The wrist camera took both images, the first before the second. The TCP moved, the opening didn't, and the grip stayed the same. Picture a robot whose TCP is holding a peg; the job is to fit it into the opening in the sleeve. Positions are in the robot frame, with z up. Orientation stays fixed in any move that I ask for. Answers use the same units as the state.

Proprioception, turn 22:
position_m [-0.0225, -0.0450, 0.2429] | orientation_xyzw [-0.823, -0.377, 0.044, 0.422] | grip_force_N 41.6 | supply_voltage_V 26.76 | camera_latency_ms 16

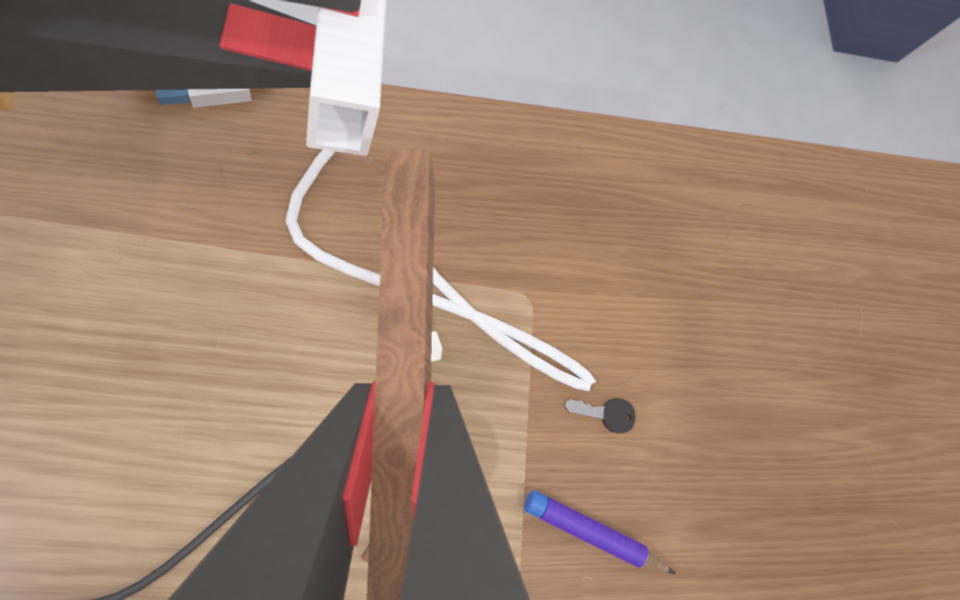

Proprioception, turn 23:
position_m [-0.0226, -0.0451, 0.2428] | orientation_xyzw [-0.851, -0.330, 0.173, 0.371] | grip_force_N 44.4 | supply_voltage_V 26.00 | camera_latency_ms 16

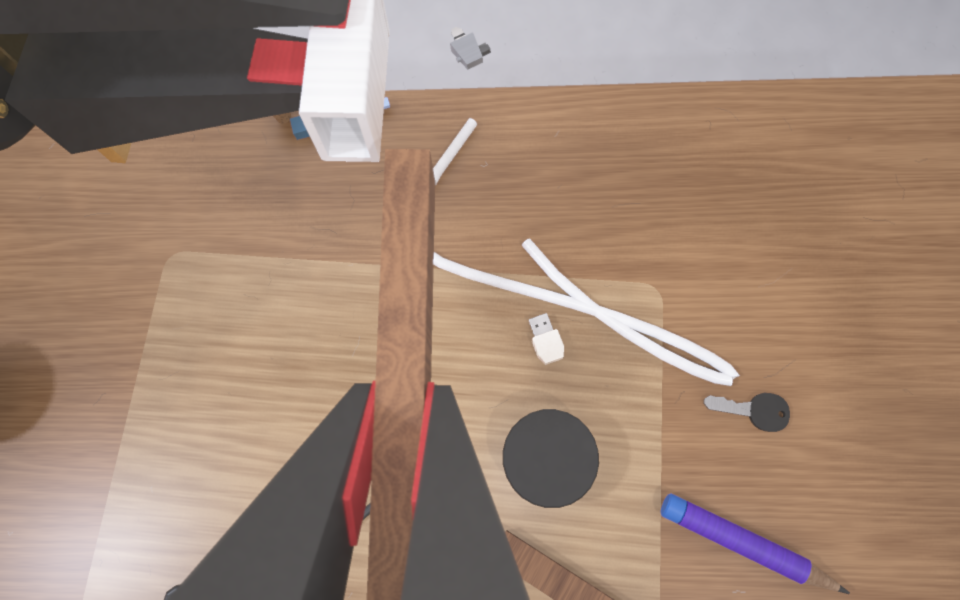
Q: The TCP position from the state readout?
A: [-0.0226, -0.0451, 0.2428]

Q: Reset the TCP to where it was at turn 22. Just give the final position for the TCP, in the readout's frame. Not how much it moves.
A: [-0.0225, -0.0450, 0.2429]
